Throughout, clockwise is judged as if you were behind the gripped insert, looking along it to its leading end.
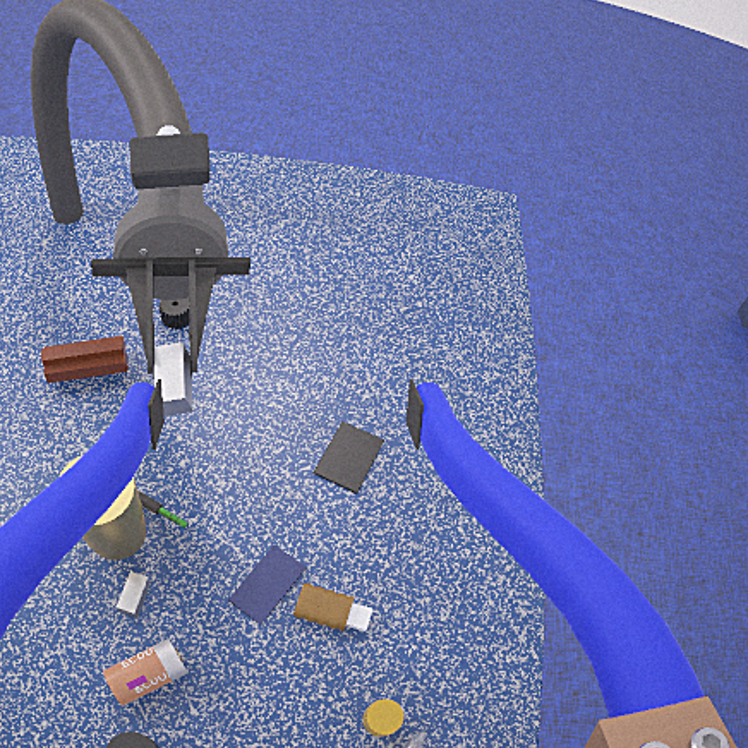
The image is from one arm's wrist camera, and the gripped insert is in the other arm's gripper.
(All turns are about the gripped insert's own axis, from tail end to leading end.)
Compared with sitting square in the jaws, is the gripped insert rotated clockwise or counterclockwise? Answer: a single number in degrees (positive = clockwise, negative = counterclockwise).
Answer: 16.1
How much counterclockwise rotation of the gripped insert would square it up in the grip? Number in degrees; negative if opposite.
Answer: 16.1
